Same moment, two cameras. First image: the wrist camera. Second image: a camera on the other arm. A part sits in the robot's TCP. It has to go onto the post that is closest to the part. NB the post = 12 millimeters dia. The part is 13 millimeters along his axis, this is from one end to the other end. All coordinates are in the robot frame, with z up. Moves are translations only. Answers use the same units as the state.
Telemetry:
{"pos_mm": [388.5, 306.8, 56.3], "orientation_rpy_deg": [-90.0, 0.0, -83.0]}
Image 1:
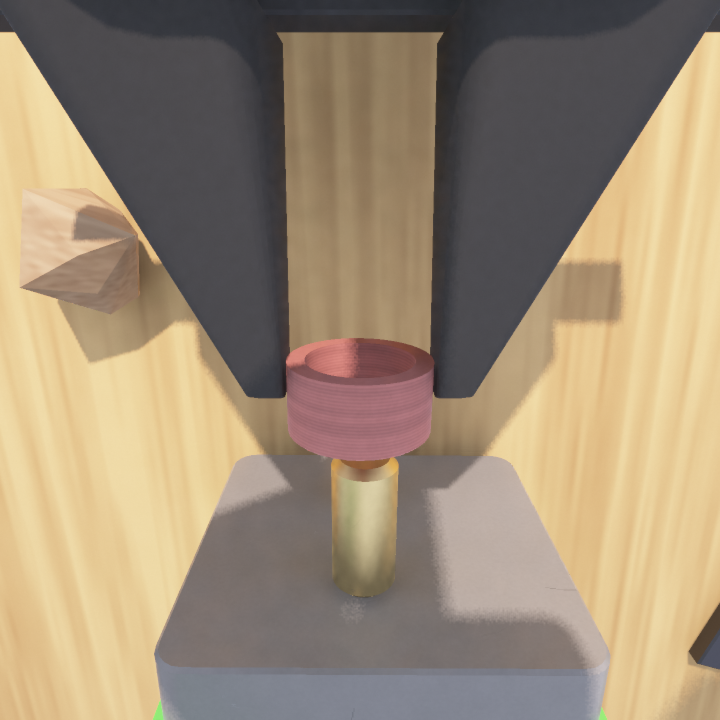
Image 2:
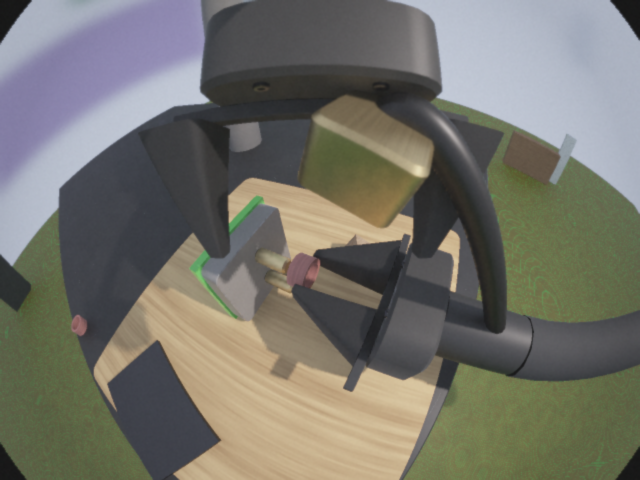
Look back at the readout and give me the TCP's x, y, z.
[388.5, 306.8, 56.3]
